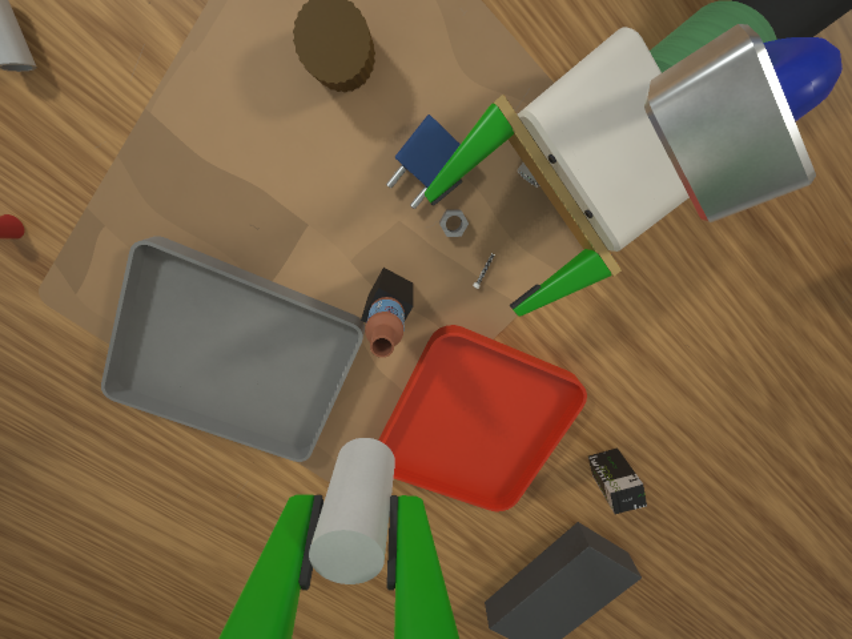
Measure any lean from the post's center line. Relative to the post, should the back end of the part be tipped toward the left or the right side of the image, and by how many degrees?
Toward the right side, 2.5 degrees
